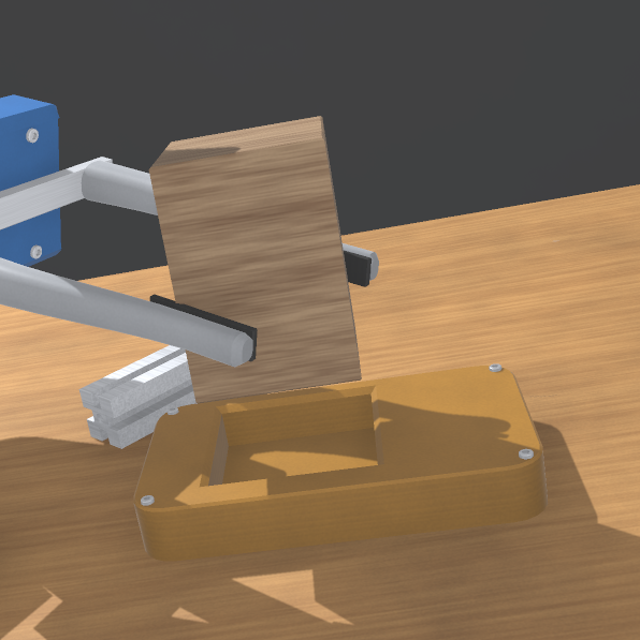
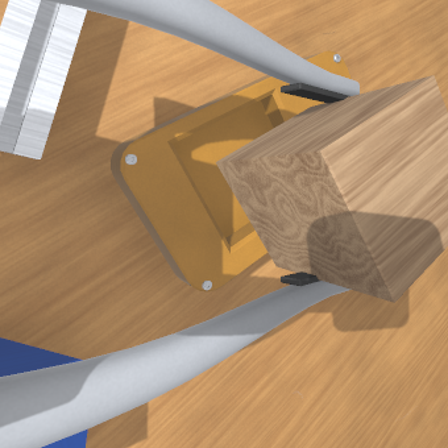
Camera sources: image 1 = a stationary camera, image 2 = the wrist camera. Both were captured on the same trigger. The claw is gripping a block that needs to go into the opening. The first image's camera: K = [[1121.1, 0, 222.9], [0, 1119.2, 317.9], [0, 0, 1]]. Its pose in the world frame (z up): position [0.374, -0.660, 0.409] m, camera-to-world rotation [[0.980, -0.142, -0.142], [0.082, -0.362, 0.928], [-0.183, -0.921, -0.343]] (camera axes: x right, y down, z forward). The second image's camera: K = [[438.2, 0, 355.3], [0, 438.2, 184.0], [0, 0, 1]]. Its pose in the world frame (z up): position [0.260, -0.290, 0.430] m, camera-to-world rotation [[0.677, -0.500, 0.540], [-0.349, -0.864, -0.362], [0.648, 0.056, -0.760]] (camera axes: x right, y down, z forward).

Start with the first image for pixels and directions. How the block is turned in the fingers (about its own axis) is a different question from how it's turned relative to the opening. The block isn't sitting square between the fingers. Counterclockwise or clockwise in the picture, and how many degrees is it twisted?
Counterclockwise, 31°
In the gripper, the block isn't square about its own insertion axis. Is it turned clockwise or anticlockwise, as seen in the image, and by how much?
anticlockwise, 31°
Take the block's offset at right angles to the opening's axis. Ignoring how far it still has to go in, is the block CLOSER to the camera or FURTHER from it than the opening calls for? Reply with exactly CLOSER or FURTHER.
CLOSER
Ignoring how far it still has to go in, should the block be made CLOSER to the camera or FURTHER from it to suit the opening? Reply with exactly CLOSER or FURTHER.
FURTHER
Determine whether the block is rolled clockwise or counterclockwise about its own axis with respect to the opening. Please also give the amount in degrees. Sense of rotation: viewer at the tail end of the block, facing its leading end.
counterclockwise, 1 degree
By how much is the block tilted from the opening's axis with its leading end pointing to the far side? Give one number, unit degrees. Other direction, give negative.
-4
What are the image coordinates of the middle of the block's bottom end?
(280, 364)
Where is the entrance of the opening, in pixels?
(292, 433)
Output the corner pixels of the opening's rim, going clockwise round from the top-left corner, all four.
(220, 408), (370, 388), (377, 461), (206, 482)
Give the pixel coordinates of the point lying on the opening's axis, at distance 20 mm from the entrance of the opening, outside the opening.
(282, 376)
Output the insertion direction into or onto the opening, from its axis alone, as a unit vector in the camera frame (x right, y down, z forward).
[0.18, 0.92, 0.34]
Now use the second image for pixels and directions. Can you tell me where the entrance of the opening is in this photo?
(253, 169)
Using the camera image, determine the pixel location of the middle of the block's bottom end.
(293, 184)
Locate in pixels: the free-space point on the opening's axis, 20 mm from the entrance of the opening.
(276, 170)
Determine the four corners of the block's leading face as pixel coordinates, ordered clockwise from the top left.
(217, 162), (309, 108), (354, 201), (276, 264)
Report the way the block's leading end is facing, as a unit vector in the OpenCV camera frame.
[-0.62, 0.00, 0.78]
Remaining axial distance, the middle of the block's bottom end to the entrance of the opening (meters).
0.0270 m
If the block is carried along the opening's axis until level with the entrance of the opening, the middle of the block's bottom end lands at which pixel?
(261, 181)
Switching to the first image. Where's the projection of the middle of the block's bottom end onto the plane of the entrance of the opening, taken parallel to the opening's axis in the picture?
(294, 442)
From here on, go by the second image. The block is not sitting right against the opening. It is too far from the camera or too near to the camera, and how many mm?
Too far from the camera, by 4.4 mm.
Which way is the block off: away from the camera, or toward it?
away
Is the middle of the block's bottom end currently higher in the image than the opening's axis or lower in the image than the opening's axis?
lower
